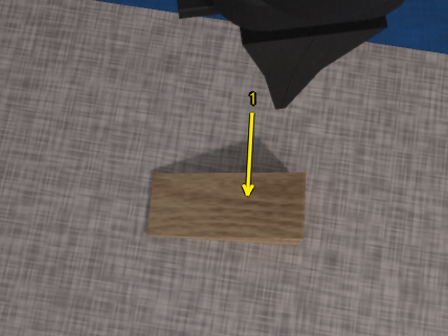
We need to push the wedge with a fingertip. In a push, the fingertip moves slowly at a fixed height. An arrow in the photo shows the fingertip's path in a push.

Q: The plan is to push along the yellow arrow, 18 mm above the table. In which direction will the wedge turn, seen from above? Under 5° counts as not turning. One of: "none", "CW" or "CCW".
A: none

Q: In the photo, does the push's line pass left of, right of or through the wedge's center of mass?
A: Through it

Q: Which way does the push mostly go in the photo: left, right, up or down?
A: down

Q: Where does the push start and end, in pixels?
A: From (252, 113) to (247, 194)
